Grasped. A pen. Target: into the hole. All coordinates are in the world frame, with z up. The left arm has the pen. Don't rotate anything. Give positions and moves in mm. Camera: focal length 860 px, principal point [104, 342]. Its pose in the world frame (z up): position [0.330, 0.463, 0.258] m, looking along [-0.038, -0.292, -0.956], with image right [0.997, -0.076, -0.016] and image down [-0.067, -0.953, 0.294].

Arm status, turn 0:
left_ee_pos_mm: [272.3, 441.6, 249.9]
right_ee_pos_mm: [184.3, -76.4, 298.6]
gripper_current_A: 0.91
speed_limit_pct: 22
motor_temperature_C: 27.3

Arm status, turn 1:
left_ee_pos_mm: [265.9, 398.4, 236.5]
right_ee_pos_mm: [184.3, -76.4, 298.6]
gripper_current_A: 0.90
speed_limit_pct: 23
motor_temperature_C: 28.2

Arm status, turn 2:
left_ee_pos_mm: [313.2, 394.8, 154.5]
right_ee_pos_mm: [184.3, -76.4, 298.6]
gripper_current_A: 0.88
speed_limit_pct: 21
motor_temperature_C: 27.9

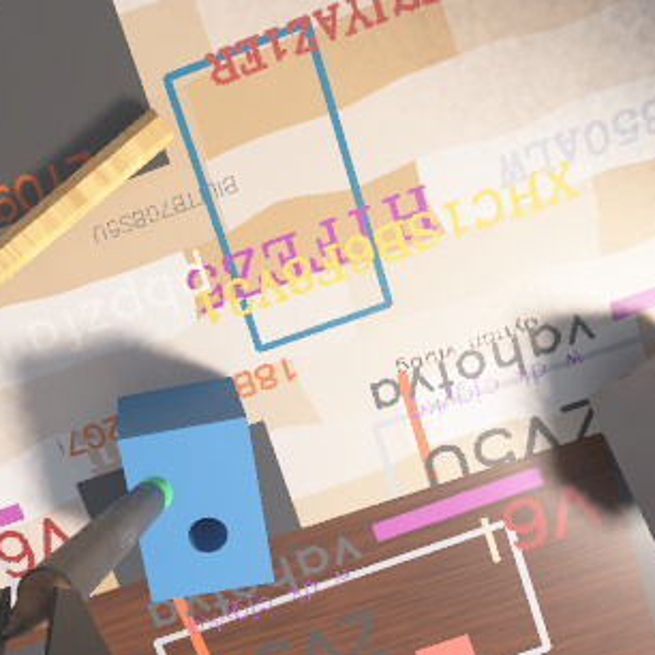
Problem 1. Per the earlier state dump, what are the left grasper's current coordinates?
[313.2, 394.8, 154.5]
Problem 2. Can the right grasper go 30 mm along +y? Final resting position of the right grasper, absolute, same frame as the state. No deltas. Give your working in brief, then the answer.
Now at [184.3, -76.4, 298.6]
Move by [0.0, 30.0, 0.0]
x: 184.3 + 0.0 = 184.3
y: -76.4 + 30.0 = -46.4
z: 298.6 + 0.0 = 298.6
=> [184.3, -46.4, 298.6]
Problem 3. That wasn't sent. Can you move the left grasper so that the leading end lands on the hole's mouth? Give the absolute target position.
[327.9, 369.5, 133.6]
